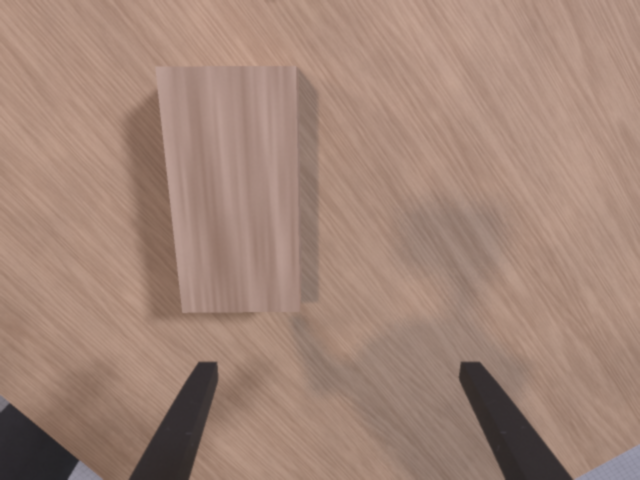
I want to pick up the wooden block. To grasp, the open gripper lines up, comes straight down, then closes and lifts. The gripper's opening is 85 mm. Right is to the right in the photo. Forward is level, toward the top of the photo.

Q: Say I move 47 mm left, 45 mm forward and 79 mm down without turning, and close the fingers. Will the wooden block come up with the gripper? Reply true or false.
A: true
